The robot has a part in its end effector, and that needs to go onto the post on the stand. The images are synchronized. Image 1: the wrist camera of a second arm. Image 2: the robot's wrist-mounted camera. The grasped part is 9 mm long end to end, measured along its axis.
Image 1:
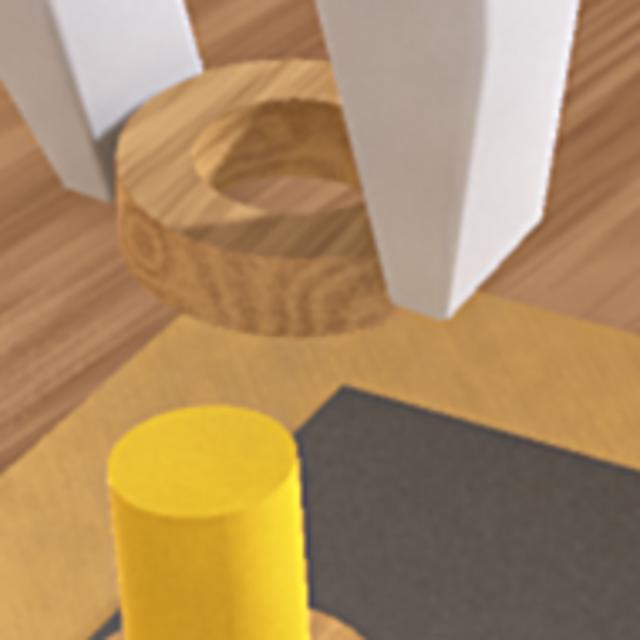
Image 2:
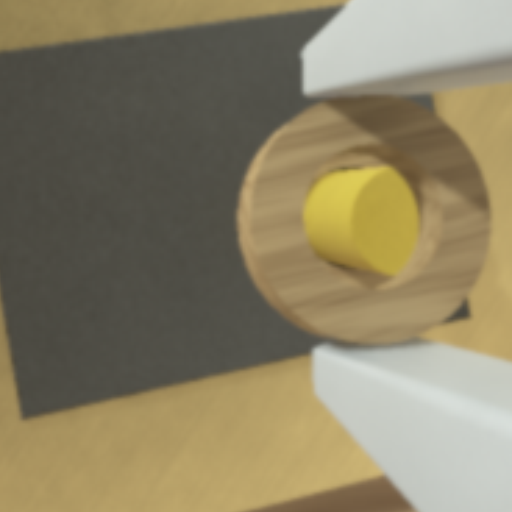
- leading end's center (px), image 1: (294, 233)
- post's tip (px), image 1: (202, 460)
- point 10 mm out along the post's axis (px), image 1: (195, 373)
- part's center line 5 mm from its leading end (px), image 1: (295, 190)
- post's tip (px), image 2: (404, 221)
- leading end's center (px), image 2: (354, 221)
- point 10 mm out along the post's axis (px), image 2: (426, 222)
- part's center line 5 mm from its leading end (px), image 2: (365, 218)
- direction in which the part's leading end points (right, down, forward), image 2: [-0.25, 0.14, 0.96]
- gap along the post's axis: 0.019 m
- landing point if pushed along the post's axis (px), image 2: (319, 218)
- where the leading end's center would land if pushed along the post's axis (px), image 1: (304, 392)
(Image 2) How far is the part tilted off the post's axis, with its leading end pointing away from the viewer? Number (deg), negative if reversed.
0
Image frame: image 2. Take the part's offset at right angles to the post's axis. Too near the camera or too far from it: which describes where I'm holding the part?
Too near the camera.
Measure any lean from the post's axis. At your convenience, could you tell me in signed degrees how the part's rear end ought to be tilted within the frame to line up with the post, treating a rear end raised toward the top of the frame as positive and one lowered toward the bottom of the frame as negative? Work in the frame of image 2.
-6°
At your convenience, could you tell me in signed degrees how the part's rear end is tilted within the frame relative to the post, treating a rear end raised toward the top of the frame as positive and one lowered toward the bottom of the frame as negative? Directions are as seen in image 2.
+6°
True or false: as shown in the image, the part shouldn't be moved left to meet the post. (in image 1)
False
